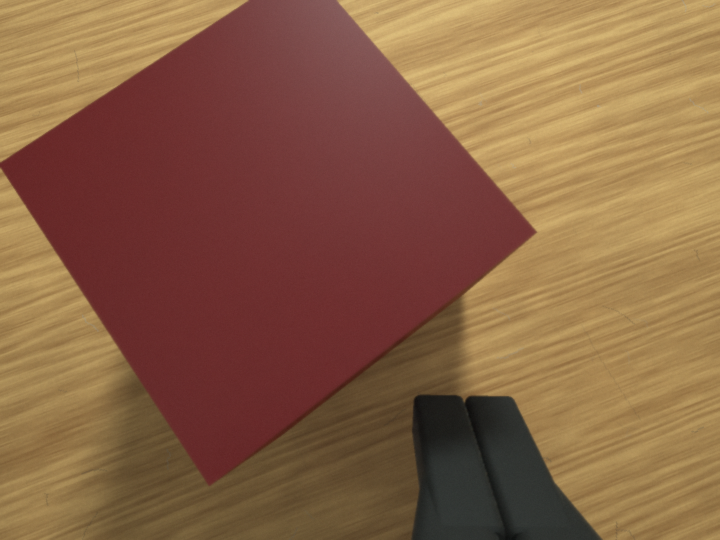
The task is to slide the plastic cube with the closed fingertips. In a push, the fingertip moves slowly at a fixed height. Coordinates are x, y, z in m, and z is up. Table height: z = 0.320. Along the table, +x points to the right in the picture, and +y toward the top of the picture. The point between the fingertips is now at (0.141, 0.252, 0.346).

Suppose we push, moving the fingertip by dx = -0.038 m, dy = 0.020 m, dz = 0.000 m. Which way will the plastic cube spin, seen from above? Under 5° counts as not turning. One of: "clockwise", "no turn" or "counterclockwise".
clockwise

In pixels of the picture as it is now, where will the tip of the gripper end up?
(275, 317)

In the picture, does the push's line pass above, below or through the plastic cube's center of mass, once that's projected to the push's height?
Below it

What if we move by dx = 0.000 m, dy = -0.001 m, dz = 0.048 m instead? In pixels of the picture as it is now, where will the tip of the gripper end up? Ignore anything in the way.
(546, 464)

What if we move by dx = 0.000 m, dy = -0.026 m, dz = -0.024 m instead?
(448, 524)

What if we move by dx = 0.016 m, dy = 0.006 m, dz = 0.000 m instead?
(544, 384)
